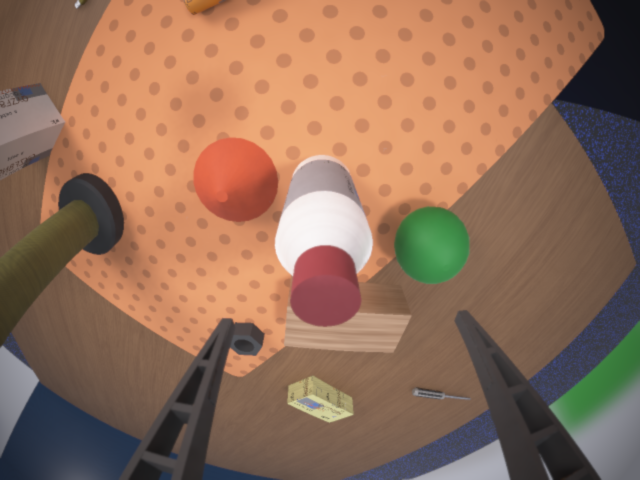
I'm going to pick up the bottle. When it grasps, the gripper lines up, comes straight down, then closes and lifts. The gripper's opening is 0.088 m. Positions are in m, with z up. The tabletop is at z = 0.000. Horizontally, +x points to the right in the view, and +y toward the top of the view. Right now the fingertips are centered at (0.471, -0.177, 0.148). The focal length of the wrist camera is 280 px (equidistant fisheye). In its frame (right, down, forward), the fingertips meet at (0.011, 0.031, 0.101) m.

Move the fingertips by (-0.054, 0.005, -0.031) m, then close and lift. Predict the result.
A finger hits the bottle on the way in.

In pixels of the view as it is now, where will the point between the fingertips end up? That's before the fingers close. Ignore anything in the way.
(226, 264)

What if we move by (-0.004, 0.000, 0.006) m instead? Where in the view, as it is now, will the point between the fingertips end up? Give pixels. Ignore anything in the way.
(338, 336)

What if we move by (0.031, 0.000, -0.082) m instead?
(385, 223)

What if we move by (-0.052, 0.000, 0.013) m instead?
(206, 345)

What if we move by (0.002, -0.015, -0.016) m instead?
(348, 320)

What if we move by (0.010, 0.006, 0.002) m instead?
(377, 315)

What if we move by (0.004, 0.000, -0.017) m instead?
(355, 293)

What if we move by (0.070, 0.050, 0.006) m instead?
(557, 214)

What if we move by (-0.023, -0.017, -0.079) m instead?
(300, 249)
